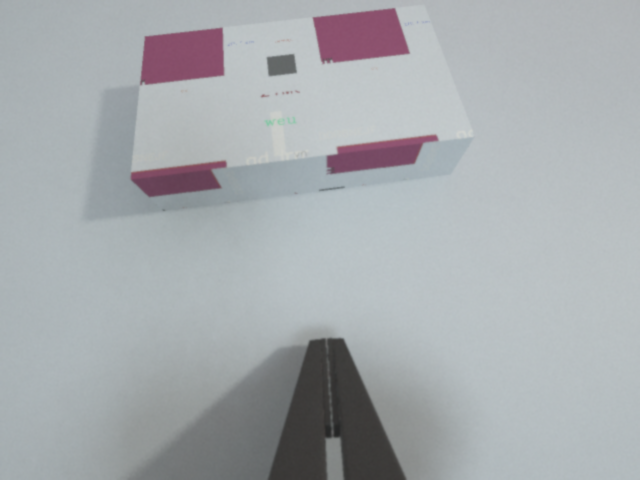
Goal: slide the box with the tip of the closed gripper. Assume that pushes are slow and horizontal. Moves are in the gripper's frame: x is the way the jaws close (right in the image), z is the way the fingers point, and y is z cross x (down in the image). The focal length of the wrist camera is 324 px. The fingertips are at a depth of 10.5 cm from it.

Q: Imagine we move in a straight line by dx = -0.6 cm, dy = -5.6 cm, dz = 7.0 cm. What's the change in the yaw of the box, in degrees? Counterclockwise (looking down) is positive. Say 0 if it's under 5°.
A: 0

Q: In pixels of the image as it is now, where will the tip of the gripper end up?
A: [298, 126]

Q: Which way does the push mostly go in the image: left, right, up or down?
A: up

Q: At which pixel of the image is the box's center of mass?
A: [297, 105]
